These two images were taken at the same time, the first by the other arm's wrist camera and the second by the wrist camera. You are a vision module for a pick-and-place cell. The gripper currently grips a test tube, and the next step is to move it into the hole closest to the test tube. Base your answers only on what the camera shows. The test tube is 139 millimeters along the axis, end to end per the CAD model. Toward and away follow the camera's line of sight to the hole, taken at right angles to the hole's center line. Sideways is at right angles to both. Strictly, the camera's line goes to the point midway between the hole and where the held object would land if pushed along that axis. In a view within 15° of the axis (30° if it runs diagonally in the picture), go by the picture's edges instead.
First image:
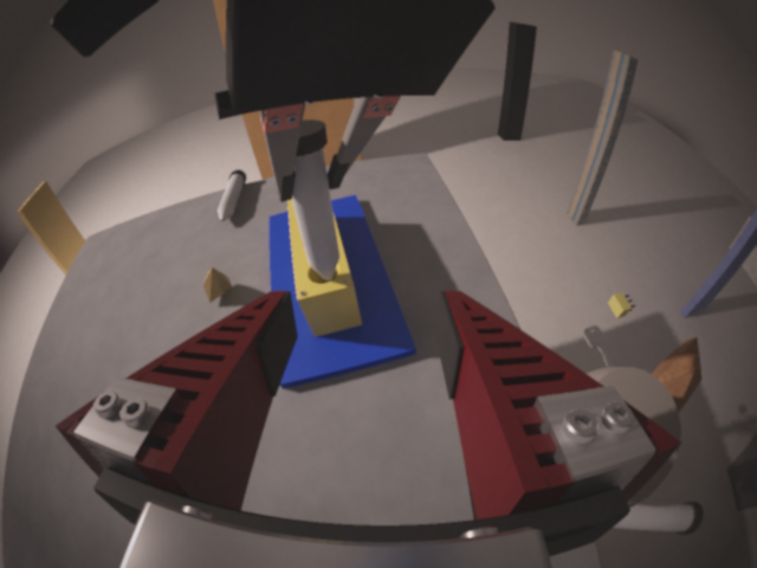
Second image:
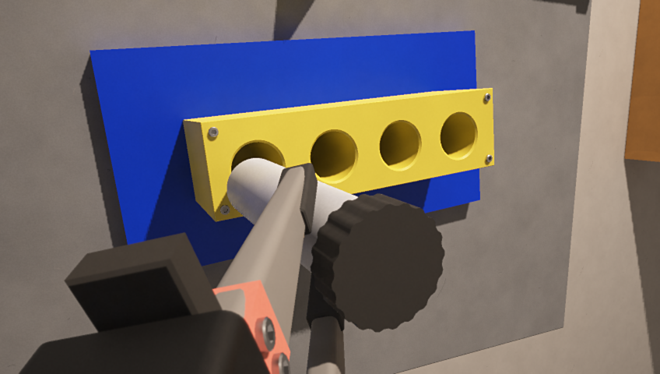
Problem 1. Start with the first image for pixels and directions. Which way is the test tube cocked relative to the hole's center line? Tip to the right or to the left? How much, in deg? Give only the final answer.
2° left
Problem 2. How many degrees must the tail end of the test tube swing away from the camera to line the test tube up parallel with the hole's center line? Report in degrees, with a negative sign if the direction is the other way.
-1
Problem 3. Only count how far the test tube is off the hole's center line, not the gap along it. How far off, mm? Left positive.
-2.7 mm
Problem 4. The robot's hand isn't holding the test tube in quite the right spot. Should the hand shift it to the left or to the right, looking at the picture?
It should shift it to the left.
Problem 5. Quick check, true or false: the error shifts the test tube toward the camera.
True
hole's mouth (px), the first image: (323,271)
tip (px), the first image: (328,277)
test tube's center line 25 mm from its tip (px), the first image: (323,257)
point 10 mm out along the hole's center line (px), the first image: (321,263)
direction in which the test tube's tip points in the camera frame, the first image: [0.02, 0.66, 0.75]
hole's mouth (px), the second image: (258,169)
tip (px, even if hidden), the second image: (241,178)
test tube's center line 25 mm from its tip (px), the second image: (255,187)
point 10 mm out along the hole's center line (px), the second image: (263,171)
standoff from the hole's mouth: 0.3 mm
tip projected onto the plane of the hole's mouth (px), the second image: (240,178)
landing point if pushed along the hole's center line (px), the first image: (328,278)
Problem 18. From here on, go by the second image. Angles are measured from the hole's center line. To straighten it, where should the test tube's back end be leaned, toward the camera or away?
It should be leaned toward the camera.
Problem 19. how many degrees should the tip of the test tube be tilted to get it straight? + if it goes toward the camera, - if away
-2°
